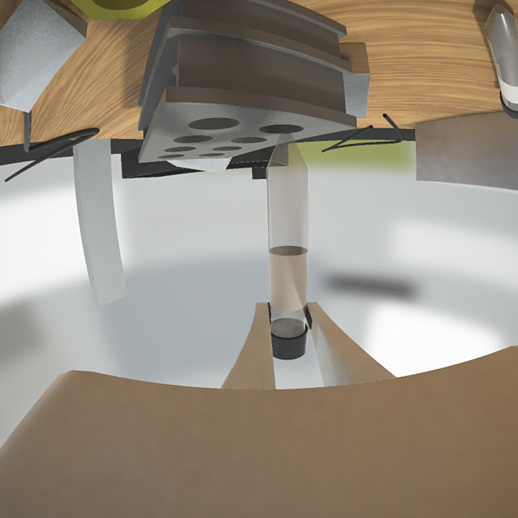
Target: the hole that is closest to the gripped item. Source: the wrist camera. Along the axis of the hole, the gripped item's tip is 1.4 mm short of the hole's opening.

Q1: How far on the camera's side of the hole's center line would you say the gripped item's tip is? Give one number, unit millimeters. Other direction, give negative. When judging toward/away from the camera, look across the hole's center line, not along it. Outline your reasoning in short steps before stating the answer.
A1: Tip at (285, 132), hole at (281, 129)
Gap along the axis ≈ 1.4 mm
Pushed straight in, it lands at (285, 129)
Its miss has a component of 0.1 px farther from the camera
Scale that way ≈ 0.54 px/mm
Offset = 0.1 / 0.54 = 0.2 mm
Final answer: -0.2

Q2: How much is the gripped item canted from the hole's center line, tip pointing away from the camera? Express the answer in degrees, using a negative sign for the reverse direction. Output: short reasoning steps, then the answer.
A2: Tip at (285, 132)
50 mm back along its center line: (288, 259)
If it were straight, that would be at (288, 259)
The difference has a component of 0.0 px closer to the camera
At about 0.72 px/mm, that's 0.0 / 0.72 = 0.0 mm
Its rear end leans asin(0.0 / 50) = 0° that way
Final answer: 0

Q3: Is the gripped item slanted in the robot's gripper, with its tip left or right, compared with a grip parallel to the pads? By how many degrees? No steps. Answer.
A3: 2° left
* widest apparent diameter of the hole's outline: 45 px
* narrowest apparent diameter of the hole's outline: 9 px
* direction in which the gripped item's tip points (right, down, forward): [-0.03, -0.96, -0.29]
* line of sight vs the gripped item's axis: 79°
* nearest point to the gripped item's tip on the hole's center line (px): (281, 132)
